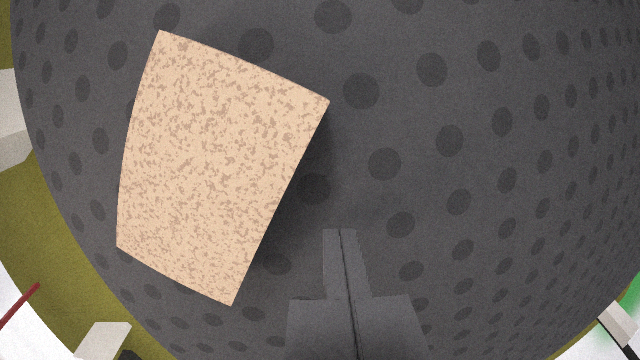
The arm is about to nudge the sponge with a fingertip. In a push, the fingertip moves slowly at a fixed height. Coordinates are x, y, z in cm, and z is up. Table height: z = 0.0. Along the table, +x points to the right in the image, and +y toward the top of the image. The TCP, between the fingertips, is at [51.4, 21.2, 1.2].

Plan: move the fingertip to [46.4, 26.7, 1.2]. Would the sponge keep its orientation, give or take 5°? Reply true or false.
false

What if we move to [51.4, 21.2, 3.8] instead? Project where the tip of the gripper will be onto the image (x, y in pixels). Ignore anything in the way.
[343, 275]

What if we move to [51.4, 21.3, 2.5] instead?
[341, 251]
